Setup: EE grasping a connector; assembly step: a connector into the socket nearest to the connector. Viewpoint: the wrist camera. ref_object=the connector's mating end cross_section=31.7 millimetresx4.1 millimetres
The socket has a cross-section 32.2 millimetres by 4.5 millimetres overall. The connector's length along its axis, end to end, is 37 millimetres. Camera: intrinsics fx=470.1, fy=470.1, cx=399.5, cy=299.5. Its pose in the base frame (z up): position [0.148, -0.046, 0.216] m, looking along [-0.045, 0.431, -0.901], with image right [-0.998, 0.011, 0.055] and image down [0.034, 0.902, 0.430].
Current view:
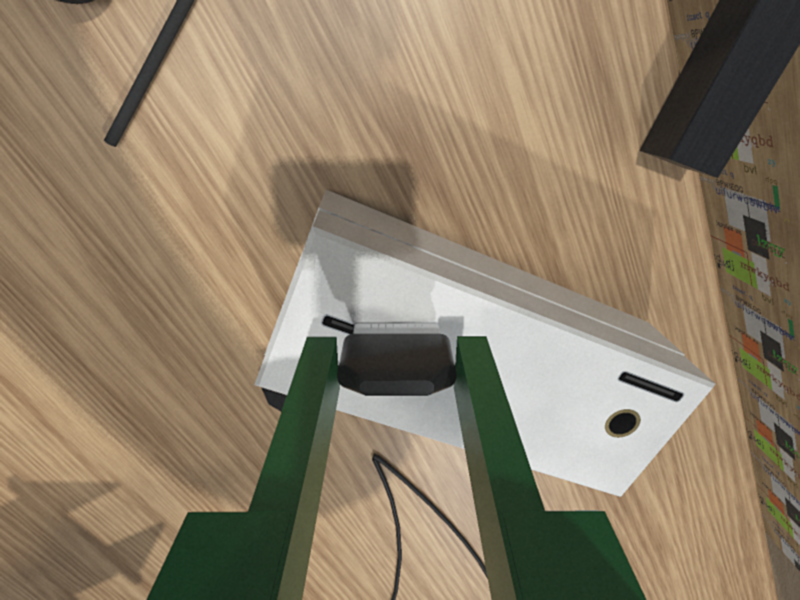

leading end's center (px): [396, 328]
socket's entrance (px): [363, 333]
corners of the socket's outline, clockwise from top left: [325, 314], [403, 342], [399, 351], [321, 324]
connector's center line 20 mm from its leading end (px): [396, 357]
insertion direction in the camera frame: [-0.06, -0.43, 0.90]
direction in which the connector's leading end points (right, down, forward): [-0.01, -0.44, 0.90]
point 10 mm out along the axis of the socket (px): [362, 346]
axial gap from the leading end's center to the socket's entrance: 0.2 cm
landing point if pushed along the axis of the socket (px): [396, 325]

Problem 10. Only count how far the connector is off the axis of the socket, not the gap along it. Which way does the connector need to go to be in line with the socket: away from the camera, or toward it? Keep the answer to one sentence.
It needs to go away from the camera.

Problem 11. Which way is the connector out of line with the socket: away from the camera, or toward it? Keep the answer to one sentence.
It is out of line toward the camera.

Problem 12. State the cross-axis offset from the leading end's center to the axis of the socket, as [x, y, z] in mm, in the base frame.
[12.9, 3.0, 0.0]

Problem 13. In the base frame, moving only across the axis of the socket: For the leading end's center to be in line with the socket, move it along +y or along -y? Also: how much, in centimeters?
0.3 cm +y

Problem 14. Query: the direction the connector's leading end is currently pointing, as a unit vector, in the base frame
[-0.05, -0.01, -1.00]

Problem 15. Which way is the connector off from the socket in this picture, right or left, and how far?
Right, 13 mm

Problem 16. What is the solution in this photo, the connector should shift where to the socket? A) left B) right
A

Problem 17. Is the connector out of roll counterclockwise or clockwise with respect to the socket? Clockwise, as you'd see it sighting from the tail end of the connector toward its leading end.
counterclockwise

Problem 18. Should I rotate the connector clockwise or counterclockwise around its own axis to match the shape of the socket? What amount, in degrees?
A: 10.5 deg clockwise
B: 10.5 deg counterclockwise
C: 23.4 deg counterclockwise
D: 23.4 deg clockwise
D
